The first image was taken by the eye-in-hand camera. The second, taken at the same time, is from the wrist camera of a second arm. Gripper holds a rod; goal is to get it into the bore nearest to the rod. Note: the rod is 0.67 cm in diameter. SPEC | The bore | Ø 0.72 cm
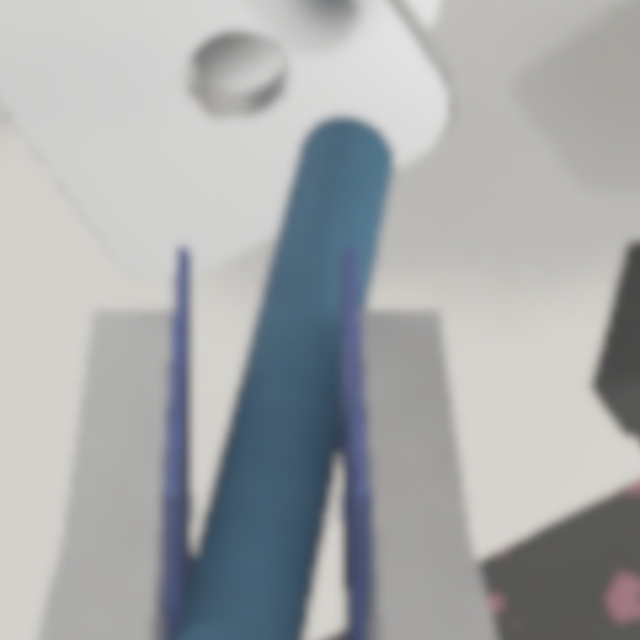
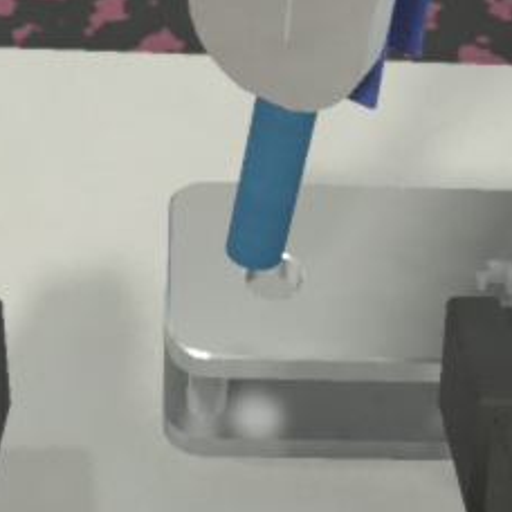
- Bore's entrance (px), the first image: [237, 76]
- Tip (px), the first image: [346, 157]
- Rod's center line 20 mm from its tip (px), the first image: [308, 328]
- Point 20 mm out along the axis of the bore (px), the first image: [234, 233]
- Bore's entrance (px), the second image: [274, 275]
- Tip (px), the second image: [254, 251]
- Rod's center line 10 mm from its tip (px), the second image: [269, 182]
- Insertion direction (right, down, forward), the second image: [-0.06, 0.62, 0.78]
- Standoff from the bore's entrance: 12 mm
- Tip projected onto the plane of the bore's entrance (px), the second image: [246, 317]
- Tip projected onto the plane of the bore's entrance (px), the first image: [341, 70]

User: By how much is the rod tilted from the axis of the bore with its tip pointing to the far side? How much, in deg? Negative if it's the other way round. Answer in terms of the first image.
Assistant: 1

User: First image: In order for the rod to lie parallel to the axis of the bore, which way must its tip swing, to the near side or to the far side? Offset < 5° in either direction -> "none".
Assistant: none

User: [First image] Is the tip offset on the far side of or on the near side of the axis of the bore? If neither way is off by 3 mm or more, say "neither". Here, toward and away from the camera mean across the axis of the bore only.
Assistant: neither

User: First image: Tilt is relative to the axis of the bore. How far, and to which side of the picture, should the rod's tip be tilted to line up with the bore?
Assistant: 8° to the left

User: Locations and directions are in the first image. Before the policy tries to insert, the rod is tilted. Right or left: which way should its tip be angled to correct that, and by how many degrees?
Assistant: Left, 8 degrees

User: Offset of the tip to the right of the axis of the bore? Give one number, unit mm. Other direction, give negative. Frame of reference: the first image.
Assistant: 8

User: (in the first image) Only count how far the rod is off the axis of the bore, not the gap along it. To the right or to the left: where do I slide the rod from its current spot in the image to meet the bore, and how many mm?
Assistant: To the left, 8 mm

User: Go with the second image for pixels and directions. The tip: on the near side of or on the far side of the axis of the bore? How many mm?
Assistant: 7 mm to the near side

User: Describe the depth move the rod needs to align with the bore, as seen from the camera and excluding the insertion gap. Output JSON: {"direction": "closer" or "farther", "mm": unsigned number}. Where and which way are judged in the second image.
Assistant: {"direction": "farther", "mm": 7}

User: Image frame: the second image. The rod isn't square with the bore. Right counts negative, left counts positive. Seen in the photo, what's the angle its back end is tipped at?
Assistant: -4°

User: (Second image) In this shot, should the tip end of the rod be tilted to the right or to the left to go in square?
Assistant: It should be tilted to the right.
